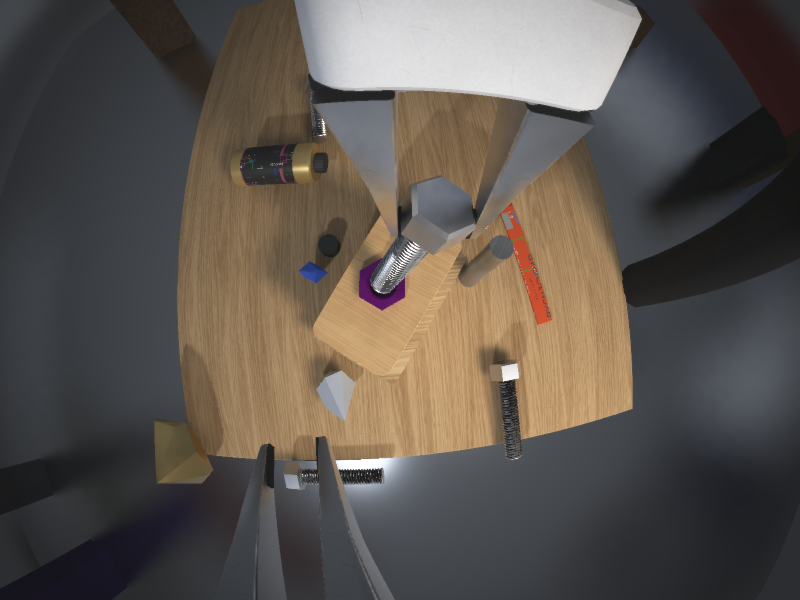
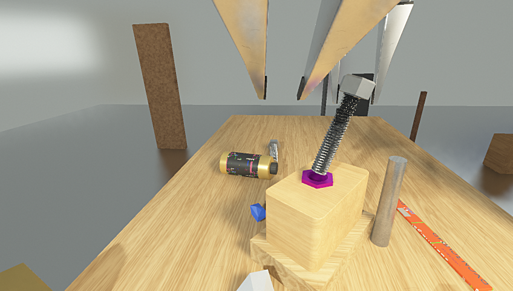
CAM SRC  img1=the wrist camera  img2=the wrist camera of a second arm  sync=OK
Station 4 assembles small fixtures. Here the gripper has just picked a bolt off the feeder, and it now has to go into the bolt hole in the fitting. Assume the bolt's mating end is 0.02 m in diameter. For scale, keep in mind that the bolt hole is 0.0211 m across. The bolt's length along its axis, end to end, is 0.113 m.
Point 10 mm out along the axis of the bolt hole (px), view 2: [317, 168]
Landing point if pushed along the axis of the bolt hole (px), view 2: [317, 175]
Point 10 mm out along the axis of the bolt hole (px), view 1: [381, 281]
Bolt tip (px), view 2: [318, 171]
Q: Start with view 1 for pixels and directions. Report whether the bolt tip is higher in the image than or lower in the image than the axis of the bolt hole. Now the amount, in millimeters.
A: 1 mm higher
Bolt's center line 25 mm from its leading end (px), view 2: [326, 152]
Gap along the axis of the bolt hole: 6 mm
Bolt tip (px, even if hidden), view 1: [382, 281]
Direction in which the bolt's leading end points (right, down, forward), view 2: [-0.31, 0.91, 0.29]
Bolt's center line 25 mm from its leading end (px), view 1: [391, 270]
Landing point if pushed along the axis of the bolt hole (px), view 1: [383, 283]
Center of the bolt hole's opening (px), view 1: [382, 283]
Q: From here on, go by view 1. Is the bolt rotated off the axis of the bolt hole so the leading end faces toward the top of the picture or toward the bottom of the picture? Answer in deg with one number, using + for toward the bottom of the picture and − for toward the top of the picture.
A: 9
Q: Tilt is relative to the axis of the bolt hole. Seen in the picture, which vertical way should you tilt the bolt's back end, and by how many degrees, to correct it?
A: Down, 9°
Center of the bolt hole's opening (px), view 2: [317, 176]
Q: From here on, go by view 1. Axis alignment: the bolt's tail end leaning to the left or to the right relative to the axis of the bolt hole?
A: Right
